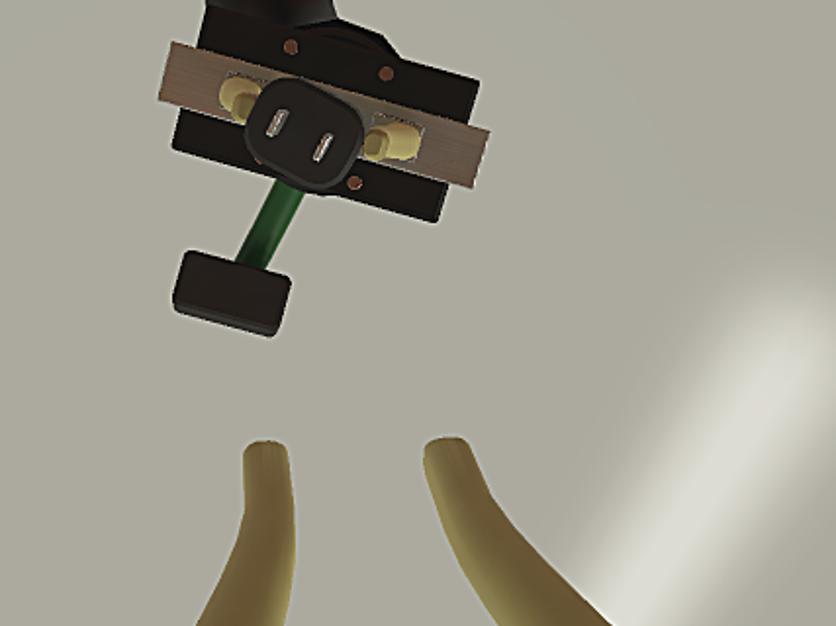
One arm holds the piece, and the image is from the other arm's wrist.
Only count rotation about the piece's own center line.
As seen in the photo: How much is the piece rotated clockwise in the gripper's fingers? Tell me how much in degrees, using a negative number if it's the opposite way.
+12
